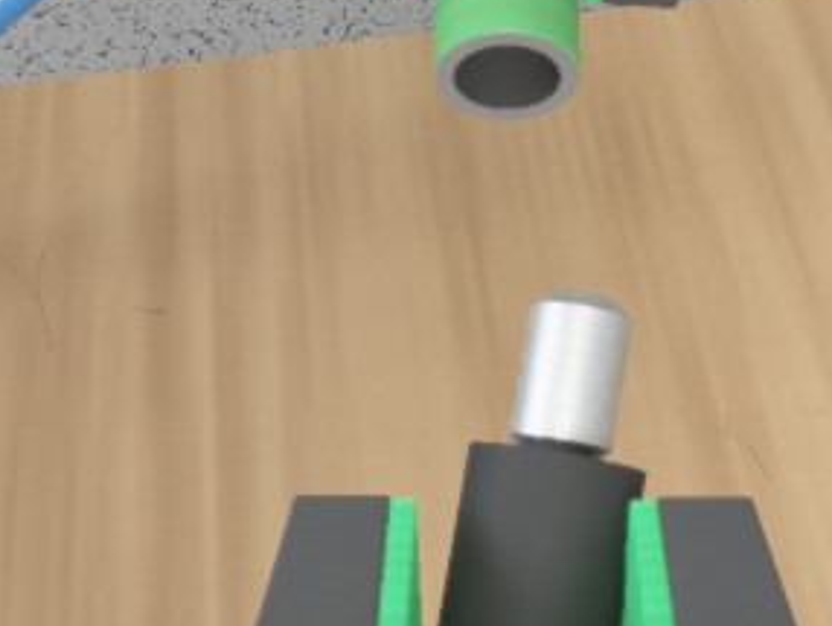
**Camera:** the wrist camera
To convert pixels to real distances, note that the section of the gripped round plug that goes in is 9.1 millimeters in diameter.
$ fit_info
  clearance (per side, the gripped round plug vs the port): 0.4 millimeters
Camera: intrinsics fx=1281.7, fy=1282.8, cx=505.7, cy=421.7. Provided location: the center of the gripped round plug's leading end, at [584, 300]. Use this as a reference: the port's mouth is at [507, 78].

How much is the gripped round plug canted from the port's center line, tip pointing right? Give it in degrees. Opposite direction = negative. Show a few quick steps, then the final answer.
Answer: Tip at [584, 300]
20 mm back along its center line: [546, 527]
If it were straight, that would be at [589, 521]
The difference has a component of 42.6 px left
At about 11.94 px/mm, that's 42.6 / 11.94 = 3.6 mm
Its tail end leans asin(3.6 / 20) = 10° that way, so its tip points right
So: +10
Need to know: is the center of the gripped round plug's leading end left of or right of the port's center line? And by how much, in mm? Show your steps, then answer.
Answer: Tip at [584, 300], port at [507, 78]
Gap along the axis ≈ 20.5 mm
Pushed straight in, it lands at [580, 101]
Its miss has a component of 72.8 px right
Scale that way ≈ 10.91 px/mm
Offset = 72.8 / 10.91 = 6.7 mm
So: Right, 6.7 mm
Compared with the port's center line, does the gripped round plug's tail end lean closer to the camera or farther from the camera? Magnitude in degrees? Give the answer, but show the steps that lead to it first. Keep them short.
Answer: If it were straight, the gripped round plug would be seen about 64° from end-on
It's seen about 79° from end-on
Its tail end leans 79 - 64 = 15° farther from the camera, so its tip points closer to the camera
So: Farther, 15°
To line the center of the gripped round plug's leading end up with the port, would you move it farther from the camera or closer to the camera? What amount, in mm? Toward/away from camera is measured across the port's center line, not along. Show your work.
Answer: Tip at [584, 300], port at [507, 78]
Gap along the axis ≈ 20.5 mm
Pushed straight in, it lands at [580, 101]
Its miss has a component of 24.2 px farther from the camera
Scale that way ≈ 6.48 px/mm
Offset = 24.2 / 6.48 = 3.7 mm
So: Closer, 3.7 mm
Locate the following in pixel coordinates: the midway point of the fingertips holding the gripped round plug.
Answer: [521, 588]
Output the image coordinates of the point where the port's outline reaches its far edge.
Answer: [508, 109]
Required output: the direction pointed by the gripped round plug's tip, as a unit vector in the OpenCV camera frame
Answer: [0.17, -0.98, 0.09]
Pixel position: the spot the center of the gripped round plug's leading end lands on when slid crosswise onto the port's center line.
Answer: [506, 282]
